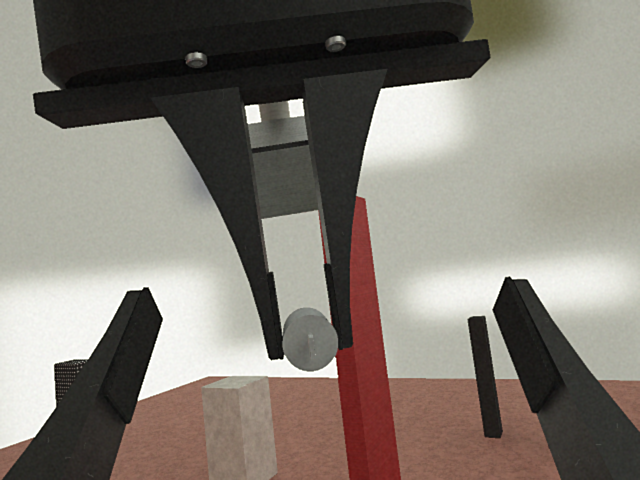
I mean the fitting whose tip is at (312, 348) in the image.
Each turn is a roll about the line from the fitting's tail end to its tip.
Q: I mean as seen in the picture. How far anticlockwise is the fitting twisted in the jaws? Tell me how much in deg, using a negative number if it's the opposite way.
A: -2
